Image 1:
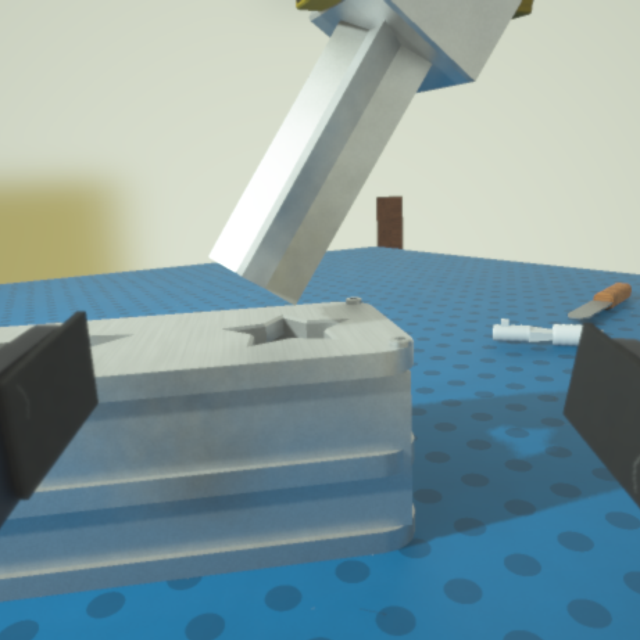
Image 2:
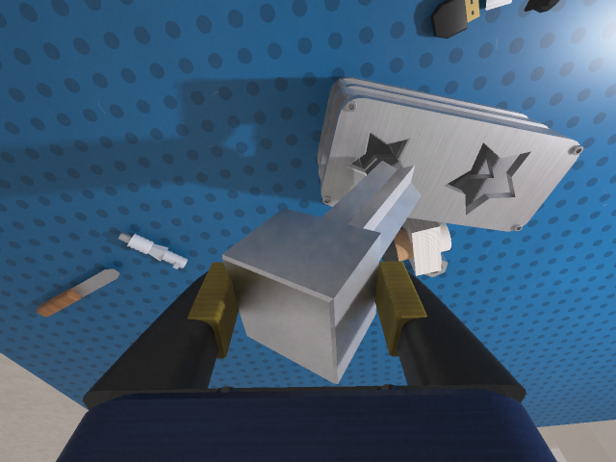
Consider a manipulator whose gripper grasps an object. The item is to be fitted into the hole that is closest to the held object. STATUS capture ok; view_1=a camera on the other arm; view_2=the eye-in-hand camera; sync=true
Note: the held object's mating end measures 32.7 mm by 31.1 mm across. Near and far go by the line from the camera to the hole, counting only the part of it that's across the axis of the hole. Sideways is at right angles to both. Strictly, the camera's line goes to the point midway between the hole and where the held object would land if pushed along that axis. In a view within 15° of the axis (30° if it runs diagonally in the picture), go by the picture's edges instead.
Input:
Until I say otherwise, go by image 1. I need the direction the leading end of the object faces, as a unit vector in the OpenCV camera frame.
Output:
[-0.49, 0.87, 0.06]
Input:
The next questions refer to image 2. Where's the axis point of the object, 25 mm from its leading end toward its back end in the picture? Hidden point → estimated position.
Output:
[381, 200]
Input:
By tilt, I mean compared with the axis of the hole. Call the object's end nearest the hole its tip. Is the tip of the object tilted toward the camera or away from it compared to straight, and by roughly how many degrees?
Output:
Away from the camera, 21°
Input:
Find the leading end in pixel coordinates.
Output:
[396, 183]
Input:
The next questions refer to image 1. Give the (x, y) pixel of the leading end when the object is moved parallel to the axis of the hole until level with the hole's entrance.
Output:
[259, 326]
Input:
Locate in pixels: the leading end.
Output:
[256, 282]
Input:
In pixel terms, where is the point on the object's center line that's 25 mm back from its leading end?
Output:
[293, 216]
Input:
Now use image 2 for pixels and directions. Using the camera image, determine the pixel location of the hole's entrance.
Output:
[380, 162]
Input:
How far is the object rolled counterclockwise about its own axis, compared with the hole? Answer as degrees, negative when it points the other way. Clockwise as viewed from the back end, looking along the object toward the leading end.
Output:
16
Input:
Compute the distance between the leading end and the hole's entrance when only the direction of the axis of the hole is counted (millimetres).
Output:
14.9
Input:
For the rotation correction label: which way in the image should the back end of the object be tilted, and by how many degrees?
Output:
Right, 27°
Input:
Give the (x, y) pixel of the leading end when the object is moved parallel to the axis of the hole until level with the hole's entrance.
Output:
[390, 172]
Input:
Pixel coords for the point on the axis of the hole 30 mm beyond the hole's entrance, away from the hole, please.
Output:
[391, 184]
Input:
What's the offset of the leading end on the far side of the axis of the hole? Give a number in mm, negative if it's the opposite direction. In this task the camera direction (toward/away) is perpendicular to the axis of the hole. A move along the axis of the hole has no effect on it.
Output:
10.7
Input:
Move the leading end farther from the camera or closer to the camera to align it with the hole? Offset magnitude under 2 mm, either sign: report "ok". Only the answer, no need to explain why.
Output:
closer
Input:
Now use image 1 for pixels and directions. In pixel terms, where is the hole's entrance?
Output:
[288, 328]
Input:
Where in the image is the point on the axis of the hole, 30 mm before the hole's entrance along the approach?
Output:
[282, 235]
